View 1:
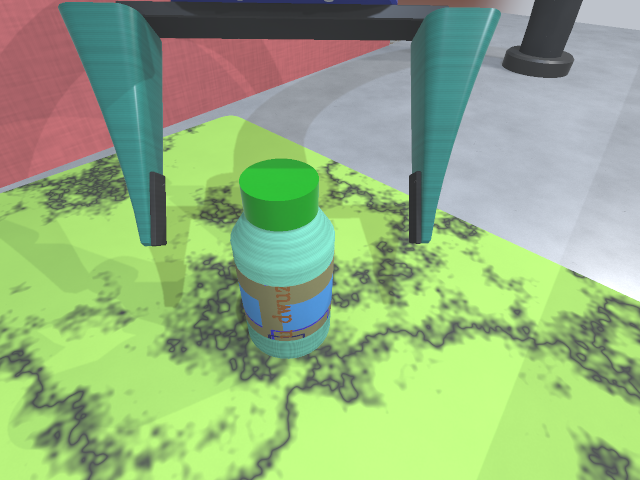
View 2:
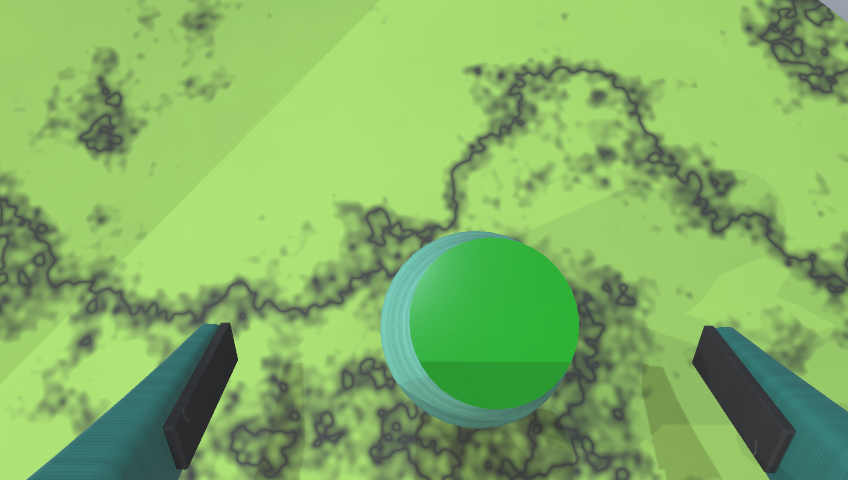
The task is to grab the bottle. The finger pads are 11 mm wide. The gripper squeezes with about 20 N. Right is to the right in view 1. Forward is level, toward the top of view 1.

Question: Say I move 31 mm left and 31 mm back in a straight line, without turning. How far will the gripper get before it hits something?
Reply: All the way
